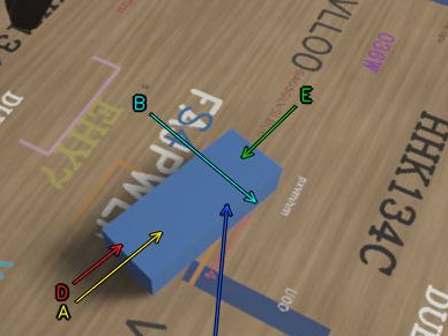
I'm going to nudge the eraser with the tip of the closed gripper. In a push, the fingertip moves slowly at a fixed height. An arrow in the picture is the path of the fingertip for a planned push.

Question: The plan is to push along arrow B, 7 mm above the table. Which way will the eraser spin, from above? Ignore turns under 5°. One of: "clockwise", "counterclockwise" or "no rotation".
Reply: clockwise
